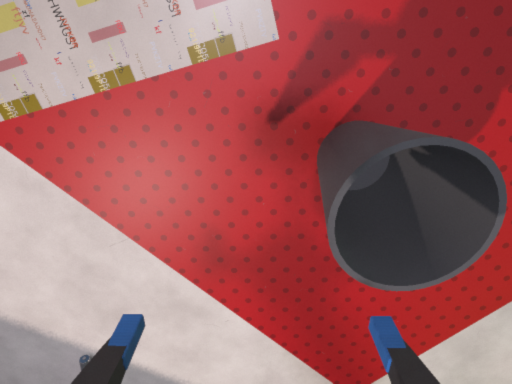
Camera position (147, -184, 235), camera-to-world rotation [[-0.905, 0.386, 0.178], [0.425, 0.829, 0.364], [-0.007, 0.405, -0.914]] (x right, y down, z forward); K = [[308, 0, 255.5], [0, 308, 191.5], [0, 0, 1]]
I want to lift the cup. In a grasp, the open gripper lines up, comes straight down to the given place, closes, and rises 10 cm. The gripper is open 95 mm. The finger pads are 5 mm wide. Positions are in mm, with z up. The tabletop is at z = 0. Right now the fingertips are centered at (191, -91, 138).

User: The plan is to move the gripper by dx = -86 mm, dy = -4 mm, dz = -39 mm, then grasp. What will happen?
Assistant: It's held firmly, and lifts cleanly.

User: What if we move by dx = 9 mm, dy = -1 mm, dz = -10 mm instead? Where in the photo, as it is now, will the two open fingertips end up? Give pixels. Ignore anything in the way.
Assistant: (135, 306) and (342, 308)

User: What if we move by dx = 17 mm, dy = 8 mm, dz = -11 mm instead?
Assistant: (132, 323) and (331, 324)
